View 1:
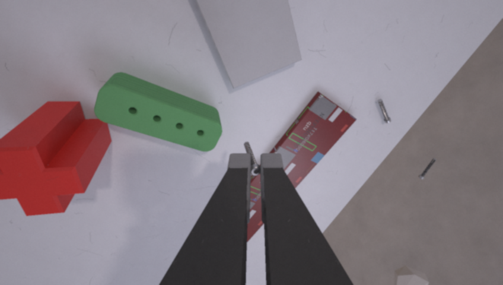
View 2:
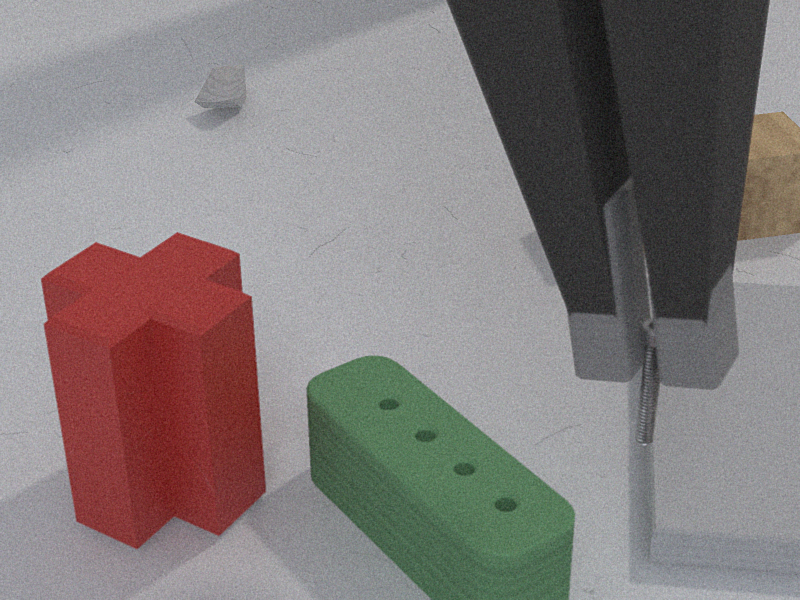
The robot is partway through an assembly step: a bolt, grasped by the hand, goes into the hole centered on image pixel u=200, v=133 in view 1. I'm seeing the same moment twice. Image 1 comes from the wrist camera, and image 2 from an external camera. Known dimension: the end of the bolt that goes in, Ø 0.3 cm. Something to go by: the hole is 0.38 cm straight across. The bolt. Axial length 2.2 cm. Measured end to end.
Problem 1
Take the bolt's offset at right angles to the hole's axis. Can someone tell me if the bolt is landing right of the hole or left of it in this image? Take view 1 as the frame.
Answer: It's landing right of it.
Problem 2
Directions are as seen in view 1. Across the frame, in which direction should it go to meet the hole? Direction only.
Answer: left
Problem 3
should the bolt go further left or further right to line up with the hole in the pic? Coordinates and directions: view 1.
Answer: further left
